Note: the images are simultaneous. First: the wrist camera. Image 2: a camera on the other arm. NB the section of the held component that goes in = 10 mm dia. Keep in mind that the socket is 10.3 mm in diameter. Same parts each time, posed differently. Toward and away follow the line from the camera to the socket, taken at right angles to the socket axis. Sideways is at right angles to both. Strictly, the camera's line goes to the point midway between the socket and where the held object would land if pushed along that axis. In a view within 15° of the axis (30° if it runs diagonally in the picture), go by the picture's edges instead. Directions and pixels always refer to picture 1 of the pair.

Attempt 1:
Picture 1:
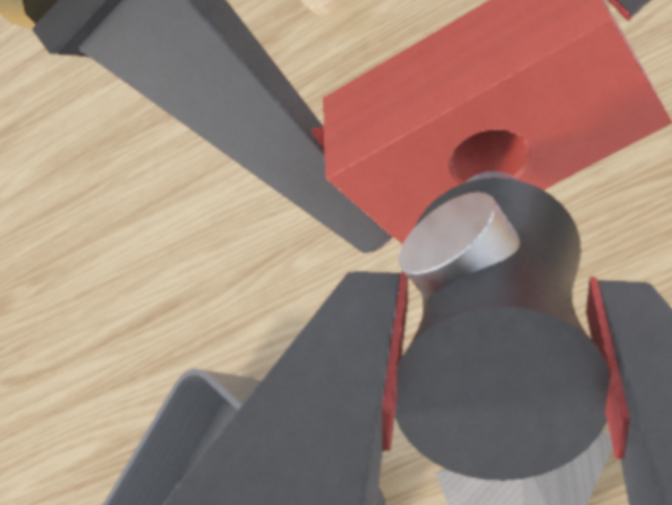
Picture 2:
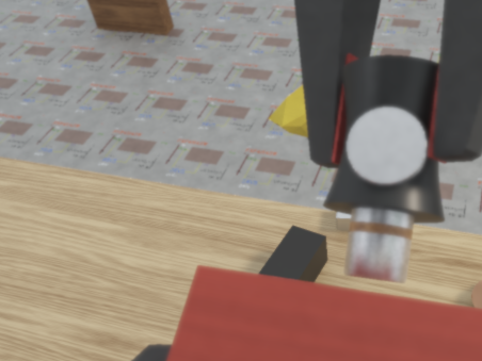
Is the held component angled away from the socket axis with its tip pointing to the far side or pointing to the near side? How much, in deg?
far side, 20°
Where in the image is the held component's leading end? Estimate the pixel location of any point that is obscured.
[493, 204]
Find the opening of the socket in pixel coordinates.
[490, 160]
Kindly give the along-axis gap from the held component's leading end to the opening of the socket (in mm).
6 mm

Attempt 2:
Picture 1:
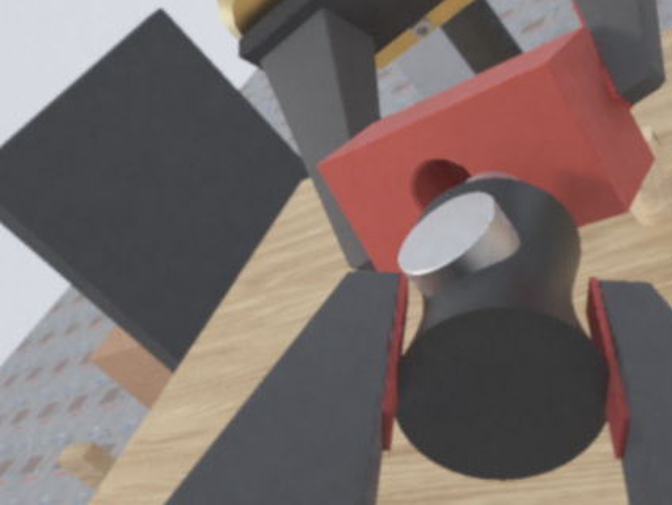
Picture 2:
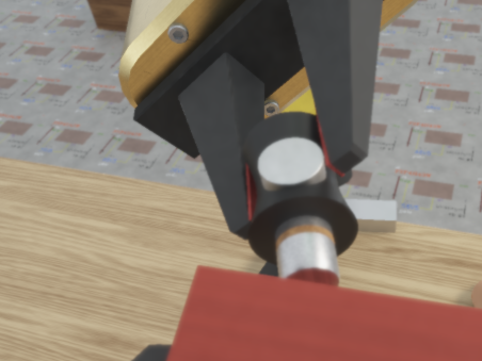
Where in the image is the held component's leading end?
[493, 204]
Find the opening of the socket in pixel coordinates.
[446, 194]
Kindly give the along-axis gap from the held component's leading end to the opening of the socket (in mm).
4 mm

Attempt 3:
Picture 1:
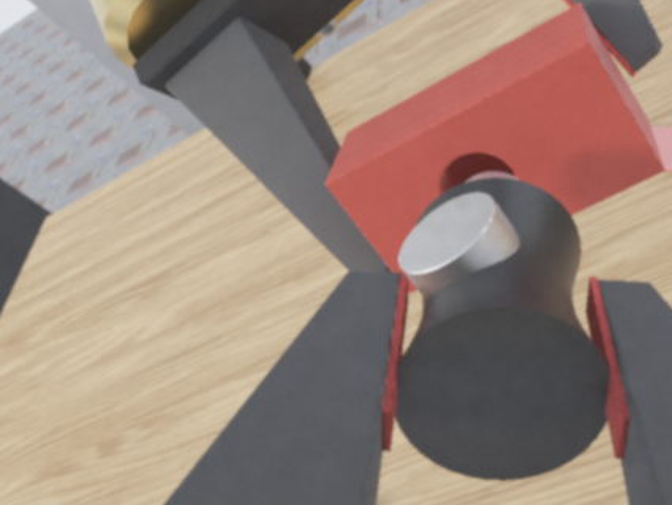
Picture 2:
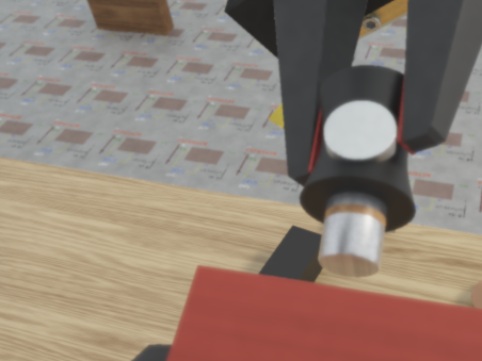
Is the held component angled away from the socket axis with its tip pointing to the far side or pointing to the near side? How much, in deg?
far side, 2°
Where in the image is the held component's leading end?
[493, 204]
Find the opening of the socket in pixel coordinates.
[479, 187]
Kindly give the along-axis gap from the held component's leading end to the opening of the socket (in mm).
7 mm

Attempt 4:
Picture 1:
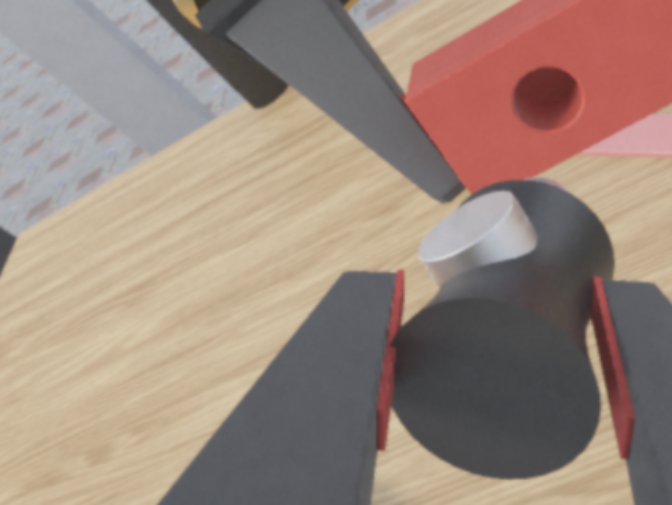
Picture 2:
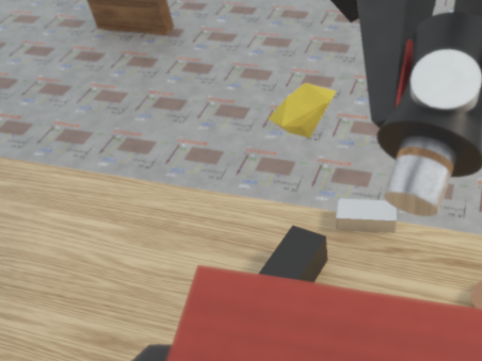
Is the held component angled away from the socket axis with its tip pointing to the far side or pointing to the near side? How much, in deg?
far side, 4°
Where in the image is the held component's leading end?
[540, 211]
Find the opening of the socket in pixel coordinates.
[547, 100]
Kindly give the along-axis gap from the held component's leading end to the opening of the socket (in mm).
22 mm
